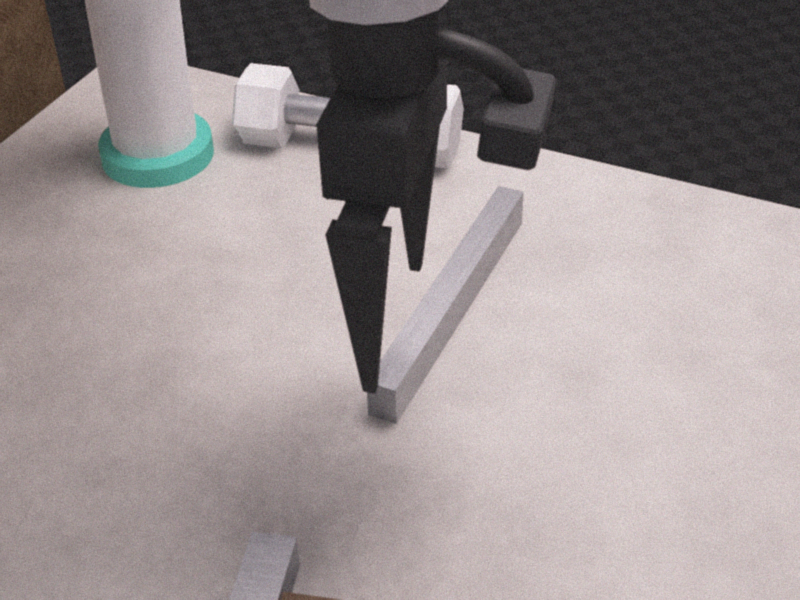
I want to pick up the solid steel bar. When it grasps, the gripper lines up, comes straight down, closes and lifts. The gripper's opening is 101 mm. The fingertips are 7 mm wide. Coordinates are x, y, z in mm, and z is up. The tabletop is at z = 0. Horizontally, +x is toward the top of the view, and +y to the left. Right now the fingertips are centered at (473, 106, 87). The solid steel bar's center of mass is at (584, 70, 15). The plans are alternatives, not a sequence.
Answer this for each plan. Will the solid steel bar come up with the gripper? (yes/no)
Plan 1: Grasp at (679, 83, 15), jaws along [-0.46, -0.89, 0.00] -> no
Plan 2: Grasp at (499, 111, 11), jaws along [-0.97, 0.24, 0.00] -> no
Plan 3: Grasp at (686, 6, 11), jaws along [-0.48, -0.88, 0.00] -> no
